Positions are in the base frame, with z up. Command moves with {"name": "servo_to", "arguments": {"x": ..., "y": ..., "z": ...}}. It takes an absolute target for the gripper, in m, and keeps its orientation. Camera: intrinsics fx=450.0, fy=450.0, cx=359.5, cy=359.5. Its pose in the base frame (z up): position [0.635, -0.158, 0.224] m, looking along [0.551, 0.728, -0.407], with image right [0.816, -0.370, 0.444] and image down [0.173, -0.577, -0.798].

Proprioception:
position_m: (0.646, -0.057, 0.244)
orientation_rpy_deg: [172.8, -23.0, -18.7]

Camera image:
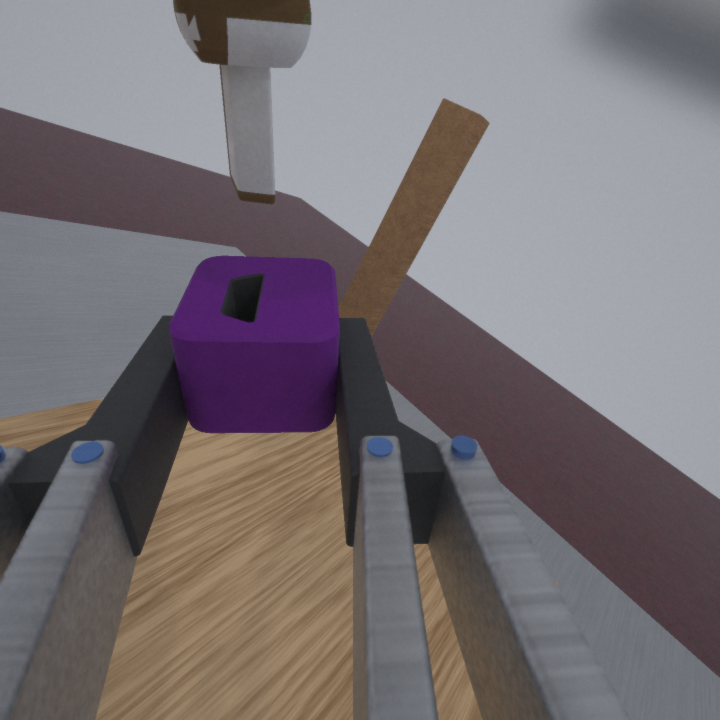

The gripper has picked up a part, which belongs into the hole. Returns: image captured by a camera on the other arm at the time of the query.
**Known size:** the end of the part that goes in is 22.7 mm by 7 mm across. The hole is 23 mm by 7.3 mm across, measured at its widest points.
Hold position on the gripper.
{"name": "servo_to", "arguments": {"x": 0.646, "y": -0.057, "z": 0.244}}
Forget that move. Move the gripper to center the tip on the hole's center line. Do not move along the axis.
{"name": "servo_to", "arguments": {"x": 0.642, "y": -0.062, "z": 0.242}}
